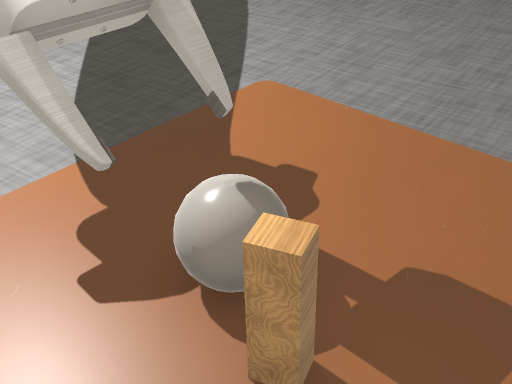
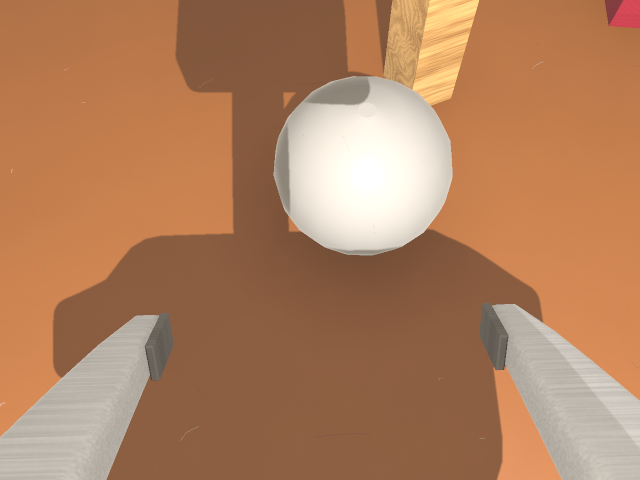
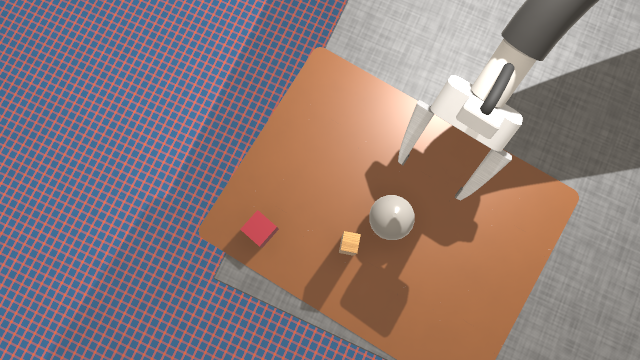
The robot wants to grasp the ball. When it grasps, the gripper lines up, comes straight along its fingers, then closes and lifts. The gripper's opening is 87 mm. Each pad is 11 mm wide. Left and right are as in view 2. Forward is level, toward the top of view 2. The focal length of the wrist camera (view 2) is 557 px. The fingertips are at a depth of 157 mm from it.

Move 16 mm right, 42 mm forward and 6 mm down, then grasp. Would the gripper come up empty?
Yes

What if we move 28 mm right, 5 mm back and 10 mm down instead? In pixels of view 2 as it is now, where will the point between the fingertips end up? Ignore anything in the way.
(419, 350)

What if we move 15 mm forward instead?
(325, 275)

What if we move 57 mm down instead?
(327, 370)
